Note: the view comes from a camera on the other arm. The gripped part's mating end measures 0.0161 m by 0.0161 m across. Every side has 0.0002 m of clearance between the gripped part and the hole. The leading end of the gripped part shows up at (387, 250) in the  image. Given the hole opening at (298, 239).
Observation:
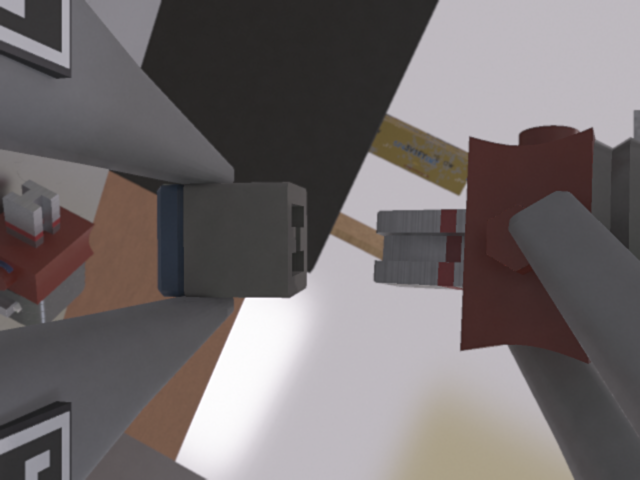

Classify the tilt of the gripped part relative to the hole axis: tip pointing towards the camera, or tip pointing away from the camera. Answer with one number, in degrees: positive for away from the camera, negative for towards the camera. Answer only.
20

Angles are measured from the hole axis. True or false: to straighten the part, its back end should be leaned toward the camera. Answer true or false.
false

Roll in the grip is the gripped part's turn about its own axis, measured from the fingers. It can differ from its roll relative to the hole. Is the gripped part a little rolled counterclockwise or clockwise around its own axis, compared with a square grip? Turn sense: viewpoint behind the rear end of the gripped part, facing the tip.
counterclockwise

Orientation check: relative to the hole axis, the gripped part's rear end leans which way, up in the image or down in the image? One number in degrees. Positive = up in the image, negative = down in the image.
-1

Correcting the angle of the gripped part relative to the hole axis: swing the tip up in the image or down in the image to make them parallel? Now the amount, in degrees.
1° down

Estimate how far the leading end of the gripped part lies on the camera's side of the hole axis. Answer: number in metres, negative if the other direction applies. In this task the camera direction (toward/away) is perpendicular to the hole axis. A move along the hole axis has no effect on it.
-0.0001

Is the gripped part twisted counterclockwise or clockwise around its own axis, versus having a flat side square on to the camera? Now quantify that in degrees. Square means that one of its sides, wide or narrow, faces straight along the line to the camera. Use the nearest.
6° clockwise

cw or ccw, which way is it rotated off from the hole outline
cw
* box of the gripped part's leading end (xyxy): [373, 212, 400, 285]
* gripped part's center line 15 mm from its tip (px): (451, 251)
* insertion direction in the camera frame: [-0.99, 0.00, 0.14]
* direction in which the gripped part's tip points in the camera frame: [-0.88, -0.01, 0.47]
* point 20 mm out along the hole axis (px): (382, 239)
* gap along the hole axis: 0.0213 m
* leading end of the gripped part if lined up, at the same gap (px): (387, 239)
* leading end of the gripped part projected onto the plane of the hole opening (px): (298, 250)
